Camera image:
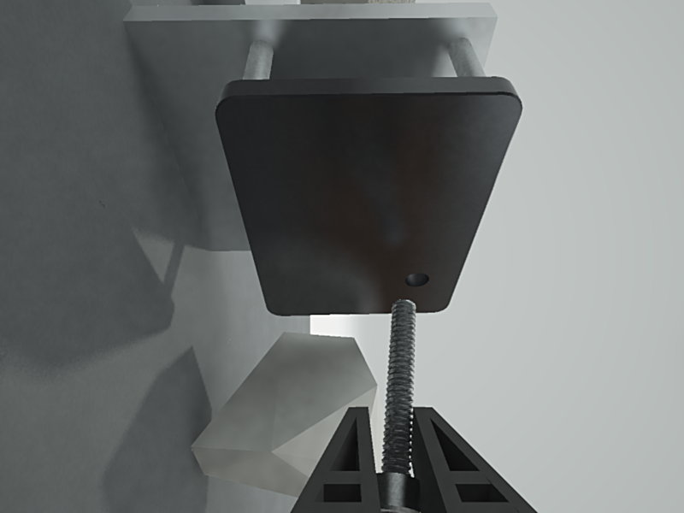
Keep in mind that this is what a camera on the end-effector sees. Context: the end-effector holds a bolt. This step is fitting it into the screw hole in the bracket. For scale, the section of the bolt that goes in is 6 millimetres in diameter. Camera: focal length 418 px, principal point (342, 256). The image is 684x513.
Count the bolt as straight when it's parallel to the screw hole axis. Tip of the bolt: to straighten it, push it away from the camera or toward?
Toward

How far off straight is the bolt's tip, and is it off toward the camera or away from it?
3°, away from the camera

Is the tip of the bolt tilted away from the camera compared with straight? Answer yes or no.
yes

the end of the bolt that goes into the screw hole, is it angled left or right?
right

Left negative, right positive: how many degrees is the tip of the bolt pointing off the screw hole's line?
9°

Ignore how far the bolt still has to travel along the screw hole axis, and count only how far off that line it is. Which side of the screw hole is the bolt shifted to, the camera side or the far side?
The camera side, 5.9 mm.

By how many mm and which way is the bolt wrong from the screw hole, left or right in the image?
4.3 mm left
